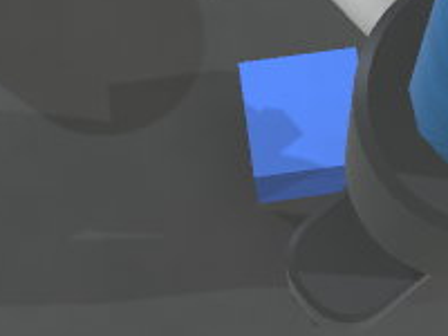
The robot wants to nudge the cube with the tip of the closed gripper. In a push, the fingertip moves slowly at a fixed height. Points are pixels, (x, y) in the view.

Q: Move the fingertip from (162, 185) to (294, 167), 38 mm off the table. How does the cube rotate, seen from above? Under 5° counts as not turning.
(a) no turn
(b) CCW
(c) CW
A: b
